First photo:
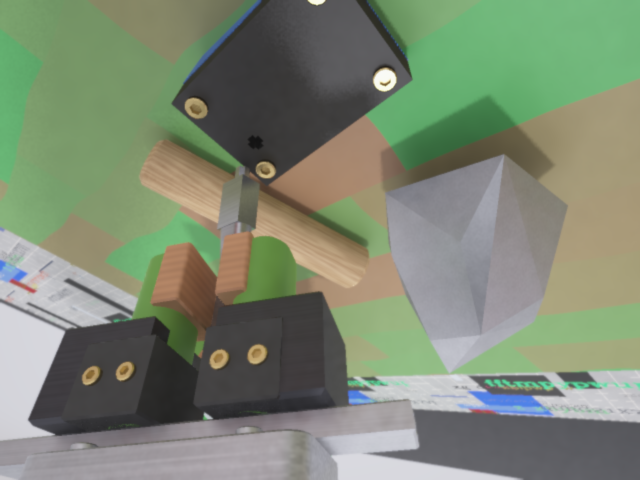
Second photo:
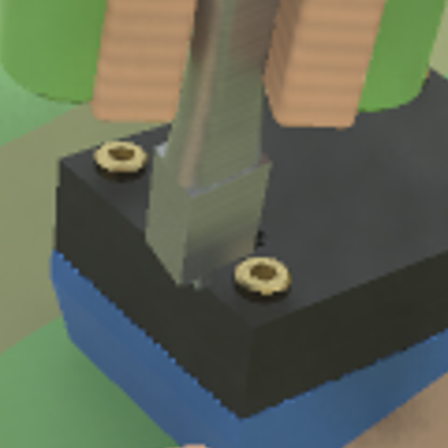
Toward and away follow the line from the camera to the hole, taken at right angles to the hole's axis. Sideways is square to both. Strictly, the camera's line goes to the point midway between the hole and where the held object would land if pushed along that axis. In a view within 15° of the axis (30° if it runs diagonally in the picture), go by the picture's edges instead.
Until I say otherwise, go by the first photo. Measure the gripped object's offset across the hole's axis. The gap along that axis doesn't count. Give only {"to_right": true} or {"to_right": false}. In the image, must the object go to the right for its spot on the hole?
{"to_right": true}
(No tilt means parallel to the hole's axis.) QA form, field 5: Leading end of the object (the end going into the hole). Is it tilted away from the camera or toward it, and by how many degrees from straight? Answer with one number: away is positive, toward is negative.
-18°
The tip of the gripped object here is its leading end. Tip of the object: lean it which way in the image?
Right
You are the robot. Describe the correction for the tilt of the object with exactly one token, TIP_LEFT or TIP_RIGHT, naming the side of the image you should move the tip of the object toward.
TIP_RIGHT
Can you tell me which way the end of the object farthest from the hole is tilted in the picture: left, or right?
Right
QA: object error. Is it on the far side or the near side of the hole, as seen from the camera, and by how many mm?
Far side, 10.8 mm
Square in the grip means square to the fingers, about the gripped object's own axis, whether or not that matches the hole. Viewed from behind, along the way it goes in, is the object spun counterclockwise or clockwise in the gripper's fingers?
counterclockwise
